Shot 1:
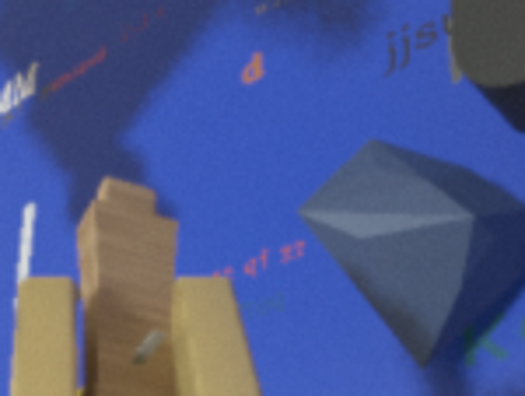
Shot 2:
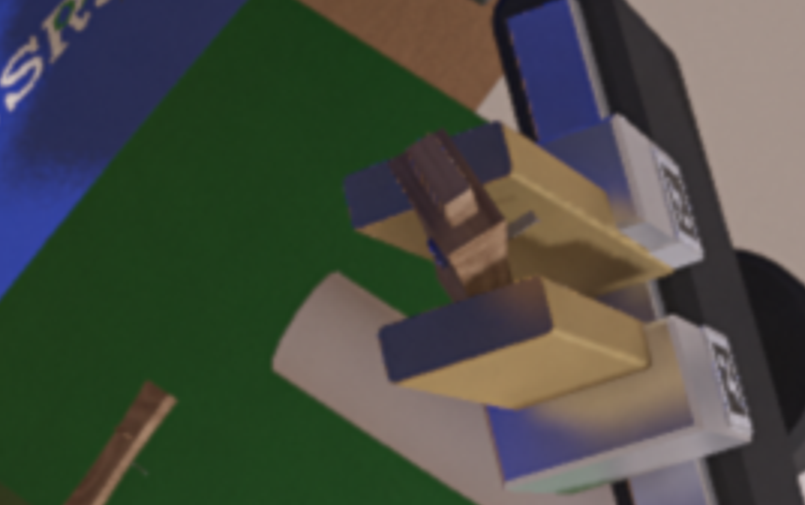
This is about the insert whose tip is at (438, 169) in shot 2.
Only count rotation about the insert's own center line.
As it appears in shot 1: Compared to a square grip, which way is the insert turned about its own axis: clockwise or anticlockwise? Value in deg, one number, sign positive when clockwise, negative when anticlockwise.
19.2
